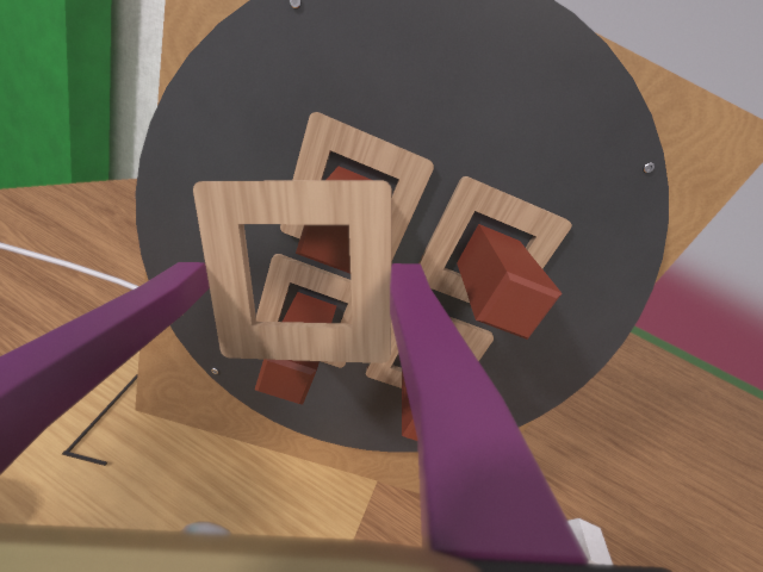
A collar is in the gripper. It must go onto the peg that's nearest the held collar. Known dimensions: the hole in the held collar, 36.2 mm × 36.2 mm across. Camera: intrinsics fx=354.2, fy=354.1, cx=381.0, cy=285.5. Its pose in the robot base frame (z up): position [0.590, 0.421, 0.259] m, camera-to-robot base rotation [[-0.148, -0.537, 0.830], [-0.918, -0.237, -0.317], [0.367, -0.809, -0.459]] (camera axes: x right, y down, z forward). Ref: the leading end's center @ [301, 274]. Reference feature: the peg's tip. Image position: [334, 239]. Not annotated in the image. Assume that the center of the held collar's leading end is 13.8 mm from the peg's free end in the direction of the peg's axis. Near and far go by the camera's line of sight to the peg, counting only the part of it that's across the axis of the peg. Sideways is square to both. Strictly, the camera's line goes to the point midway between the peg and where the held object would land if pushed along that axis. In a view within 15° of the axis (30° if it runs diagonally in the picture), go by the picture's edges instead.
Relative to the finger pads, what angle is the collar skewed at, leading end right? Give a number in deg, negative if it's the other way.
1
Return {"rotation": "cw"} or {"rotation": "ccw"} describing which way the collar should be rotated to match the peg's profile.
{"rotation": "cw"}
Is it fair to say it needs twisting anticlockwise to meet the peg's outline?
No
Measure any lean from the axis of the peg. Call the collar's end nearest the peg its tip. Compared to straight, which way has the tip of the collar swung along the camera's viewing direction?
Away from the camera
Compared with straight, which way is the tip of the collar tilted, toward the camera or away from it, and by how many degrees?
Away from the camera, 8°
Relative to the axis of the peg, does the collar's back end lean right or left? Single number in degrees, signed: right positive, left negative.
-6
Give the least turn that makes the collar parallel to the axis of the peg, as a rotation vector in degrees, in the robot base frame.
[-2, -8, 5]
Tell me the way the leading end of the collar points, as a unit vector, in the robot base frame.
[0.94, -0.29, -0.15]
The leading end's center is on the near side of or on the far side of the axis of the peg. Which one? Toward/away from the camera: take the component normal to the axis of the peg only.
Far side
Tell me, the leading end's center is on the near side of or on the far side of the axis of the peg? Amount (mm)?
Far side, 12 mm
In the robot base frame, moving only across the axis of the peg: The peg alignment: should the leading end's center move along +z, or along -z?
+z
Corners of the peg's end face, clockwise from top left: [315, 203], [370, 224], [351, 271], [300, 252]
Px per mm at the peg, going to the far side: 2.5
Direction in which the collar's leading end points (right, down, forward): [0.07, -0.32, 0.94]
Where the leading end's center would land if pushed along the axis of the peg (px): [310, 258]
